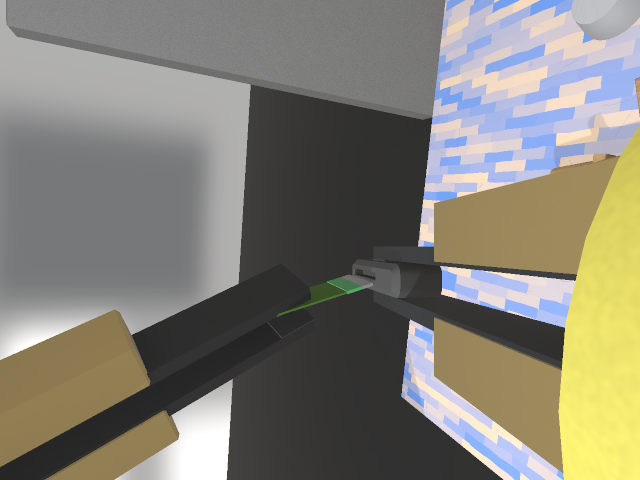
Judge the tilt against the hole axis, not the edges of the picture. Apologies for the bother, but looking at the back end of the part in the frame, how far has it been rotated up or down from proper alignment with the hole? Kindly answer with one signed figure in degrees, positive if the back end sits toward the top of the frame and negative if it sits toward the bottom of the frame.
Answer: -16°
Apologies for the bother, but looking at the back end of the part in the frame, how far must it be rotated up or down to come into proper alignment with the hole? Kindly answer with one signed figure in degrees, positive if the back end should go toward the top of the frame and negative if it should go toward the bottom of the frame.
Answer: +16°
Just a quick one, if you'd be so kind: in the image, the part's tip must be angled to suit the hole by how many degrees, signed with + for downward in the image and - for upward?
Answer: +16°
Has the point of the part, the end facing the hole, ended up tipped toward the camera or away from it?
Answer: Away from it
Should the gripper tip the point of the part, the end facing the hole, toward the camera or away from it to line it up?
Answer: Toward the camera
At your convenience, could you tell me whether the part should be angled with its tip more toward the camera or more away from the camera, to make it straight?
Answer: Toward
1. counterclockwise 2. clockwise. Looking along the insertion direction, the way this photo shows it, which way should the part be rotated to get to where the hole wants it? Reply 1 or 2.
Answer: 1
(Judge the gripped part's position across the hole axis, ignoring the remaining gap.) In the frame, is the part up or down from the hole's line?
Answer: It's down from the line in the frame.
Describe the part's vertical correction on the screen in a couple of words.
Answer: Move it up
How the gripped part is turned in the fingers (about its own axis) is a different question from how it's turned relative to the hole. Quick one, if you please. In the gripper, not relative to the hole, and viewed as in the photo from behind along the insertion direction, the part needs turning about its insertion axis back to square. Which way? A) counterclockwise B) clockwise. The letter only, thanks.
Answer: B
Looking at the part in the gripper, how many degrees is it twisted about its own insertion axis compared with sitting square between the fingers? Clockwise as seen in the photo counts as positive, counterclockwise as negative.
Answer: -28°
